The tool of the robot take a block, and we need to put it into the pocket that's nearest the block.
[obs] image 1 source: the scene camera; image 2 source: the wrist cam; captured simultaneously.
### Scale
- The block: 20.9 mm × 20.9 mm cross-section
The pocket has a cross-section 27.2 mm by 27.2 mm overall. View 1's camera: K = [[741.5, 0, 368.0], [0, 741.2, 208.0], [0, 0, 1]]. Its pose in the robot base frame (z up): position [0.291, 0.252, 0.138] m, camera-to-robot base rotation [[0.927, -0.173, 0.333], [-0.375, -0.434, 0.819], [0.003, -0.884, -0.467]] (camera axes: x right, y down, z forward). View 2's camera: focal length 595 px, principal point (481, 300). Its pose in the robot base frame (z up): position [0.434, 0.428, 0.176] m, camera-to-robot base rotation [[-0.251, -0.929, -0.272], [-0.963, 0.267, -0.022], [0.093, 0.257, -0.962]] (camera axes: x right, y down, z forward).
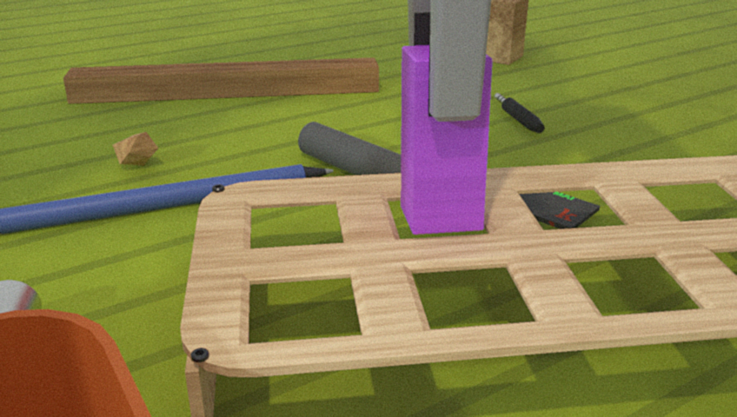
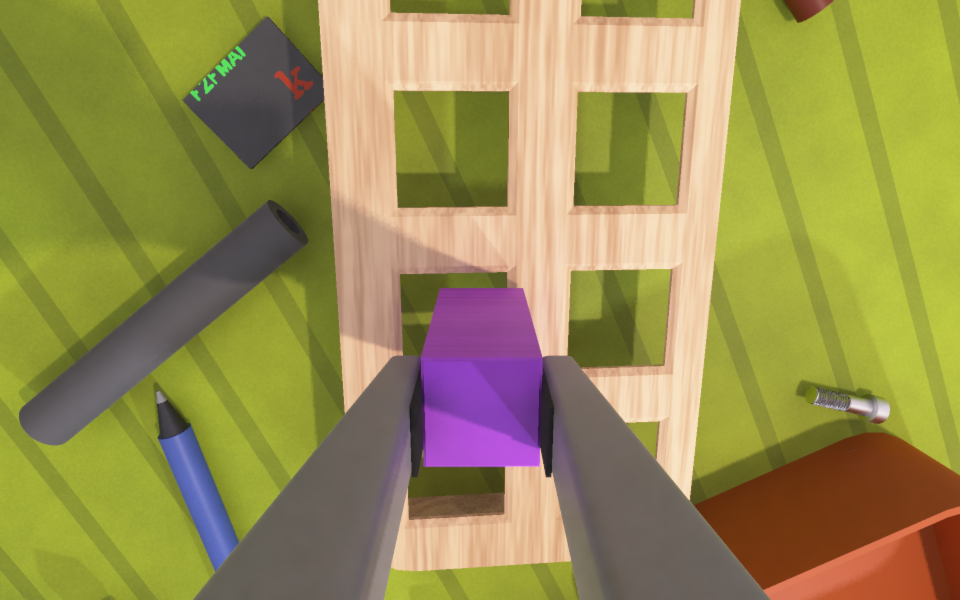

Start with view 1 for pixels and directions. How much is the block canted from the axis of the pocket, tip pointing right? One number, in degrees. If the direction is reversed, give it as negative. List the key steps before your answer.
Tip at (440, 219)
20 mm back along its center line: (442, 156)
If it were straight, that would be at (443, 158)
The difference has a component of 1.6 px left
At about 3.44 px/mm, that's 1.6 / 3.44 = 0.5 mm
Its tail end leans asin(0.5 / 20) = 1° that way, so its tip points right
So: 1
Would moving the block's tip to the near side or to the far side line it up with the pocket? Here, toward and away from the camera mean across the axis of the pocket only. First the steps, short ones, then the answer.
View 1: tip at (440, 219), pocket at (436, 211)
View 2: tip at (481, 327), pocket at (454, 325)
Let g be the gap along the axis, d the offset away from view 1's camera, and s the offset to the right in view 1
s ≈ 1.4 mm
In view 1 it looks -2.2 mm out along the axis: 0.88 g + 0.47 d = -2.2
In view 2 it looks 6.7 mm across the axis (right is positive): -0.93 d + 0.37 s = 6.7
Solving: g = 1.1 mm, d = -6.6 mm
So: Far side
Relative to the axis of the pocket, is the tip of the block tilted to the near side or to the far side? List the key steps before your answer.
If it were straight, the block would be seen about 62° from end-on
It's seen about 67° from end-on
Its tail end leans 67 - 62 = 5° to the far side, so its tip points to the near side
So: Near side
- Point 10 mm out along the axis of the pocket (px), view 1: (437, 182)
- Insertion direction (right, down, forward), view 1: [0.00, 0.88, 0.47]
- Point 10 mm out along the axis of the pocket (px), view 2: (456, 338)
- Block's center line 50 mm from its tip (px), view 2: (481, 413)
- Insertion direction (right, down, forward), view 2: [-0.09, -0.26, 0.96]
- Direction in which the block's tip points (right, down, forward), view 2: [0.00, -0.26, 0.97]
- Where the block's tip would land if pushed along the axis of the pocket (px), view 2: (481, 325)
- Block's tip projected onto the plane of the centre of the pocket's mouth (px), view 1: (440, 222)
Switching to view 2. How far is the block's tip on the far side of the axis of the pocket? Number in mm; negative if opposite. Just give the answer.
1.6
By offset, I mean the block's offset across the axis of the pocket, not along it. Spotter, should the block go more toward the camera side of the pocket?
Yes
